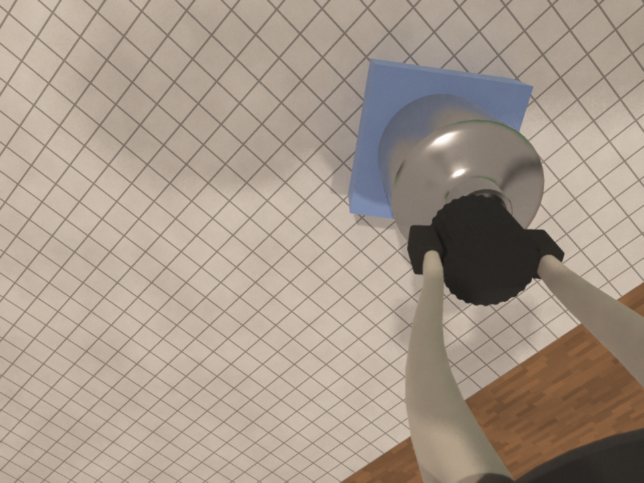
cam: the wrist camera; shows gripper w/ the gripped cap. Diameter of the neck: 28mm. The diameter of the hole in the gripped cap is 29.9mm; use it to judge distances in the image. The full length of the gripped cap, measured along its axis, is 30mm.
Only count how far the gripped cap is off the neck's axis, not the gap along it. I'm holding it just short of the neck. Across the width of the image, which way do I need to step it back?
To the right.

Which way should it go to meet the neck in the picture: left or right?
Right

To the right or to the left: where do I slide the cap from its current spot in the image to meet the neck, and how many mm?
To the right, 10.1 mm

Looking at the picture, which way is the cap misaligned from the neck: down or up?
Down

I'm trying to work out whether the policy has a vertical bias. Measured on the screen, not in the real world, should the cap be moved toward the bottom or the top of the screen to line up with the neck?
Top
